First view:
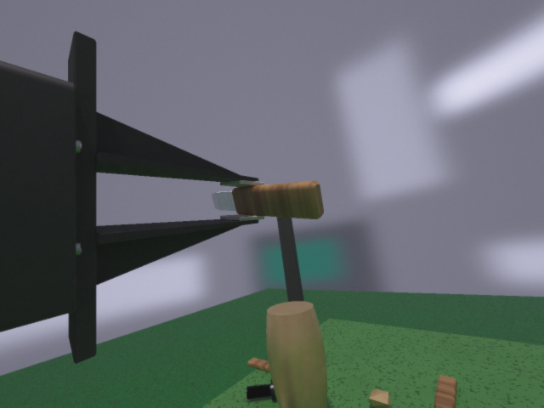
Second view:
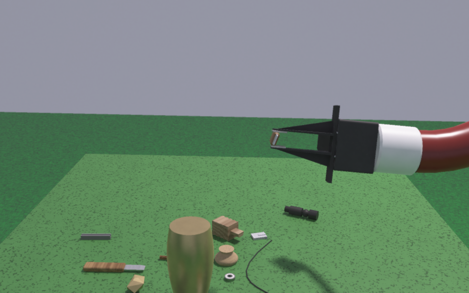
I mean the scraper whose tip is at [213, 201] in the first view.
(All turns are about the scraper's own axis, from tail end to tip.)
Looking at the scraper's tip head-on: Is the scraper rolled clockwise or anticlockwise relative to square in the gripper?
clockwise
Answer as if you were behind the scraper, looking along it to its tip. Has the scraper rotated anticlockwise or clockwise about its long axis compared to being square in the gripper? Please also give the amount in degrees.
16.3 deg anticlockwise
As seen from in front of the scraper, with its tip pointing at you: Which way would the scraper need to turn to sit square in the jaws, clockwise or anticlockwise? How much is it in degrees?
16.3 deg anticlockwise
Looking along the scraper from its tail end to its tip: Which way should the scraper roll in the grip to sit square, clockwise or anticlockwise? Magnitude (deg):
16.3 deg clockwise
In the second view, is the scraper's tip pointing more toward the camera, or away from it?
toward
